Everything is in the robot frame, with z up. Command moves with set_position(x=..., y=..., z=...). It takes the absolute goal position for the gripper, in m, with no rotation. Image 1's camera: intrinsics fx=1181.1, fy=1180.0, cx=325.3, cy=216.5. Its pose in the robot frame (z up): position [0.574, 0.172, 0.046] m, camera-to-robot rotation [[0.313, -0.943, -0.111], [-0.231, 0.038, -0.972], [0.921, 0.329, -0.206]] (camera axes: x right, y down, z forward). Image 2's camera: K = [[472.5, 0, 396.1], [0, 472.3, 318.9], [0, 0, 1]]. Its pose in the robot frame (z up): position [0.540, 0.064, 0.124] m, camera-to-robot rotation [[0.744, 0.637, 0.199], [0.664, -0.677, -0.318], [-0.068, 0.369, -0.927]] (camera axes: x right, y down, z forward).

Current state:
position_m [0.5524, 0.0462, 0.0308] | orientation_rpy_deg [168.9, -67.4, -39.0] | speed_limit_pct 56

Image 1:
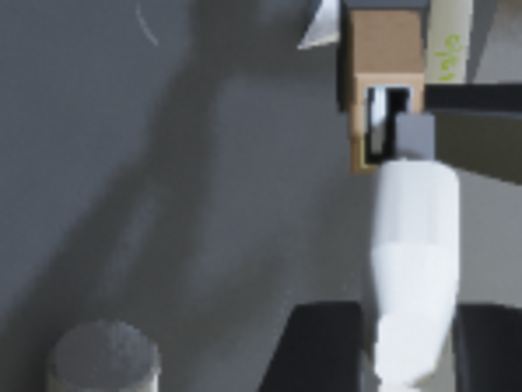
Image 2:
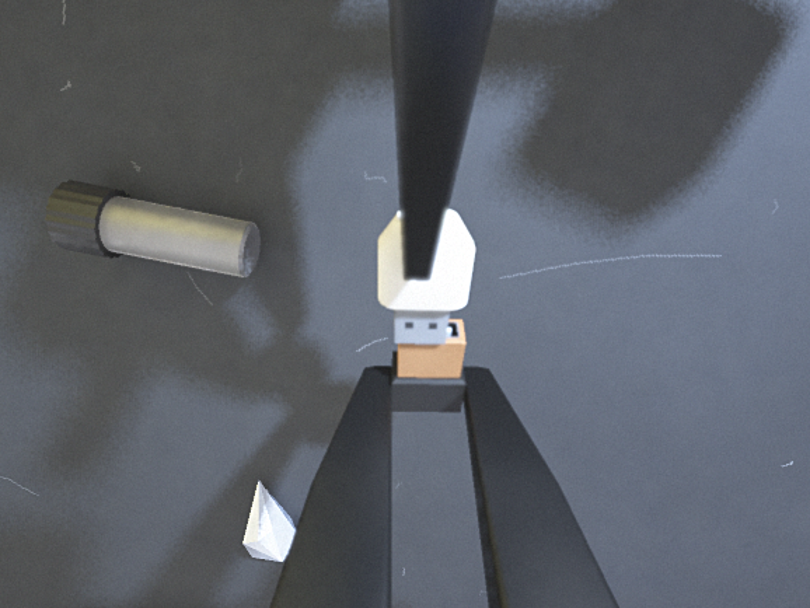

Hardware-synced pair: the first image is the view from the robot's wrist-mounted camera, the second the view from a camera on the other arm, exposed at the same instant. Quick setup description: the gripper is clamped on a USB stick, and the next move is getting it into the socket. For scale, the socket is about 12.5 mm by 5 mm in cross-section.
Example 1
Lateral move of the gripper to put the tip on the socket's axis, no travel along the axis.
set_position(x=0.5537, y=0.0490, z=0.0274)

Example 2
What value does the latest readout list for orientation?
[168.9, -67.4, -39.0]
